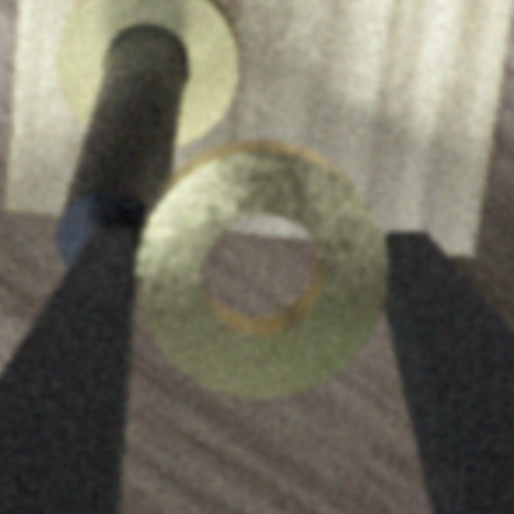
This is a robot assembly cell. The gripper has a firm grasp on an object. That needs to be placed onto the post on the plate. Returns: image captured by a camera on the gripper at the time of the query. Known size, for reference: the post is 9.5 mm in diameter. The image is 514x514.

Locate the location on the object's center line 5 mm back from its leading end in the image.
(262, 274)
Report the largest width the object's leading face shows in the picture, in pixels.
243
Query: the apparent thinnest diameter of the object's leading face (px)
235
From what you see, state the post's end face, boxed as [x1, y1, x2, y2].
[56, 191, 161, 288]
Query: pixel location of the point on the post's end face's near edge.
(114, 191)
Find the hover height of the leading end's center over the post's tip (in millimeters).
2.4
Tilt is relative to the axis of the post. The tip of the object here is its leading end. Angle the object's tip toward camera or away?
toward
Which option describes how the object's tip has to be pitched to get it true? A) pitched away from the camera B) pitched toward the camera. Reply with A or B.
B
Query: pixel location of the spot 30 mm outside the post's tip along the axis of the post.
(69, 423)
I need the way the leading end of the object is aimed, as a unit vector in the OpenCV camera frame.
[-0.06, -0.09, 0.99]
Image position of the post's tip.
(109, 240)
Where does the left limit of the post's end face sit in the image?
(56, 234)
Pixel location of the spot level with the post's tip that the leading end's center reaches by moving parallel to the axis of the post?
(257, 246)
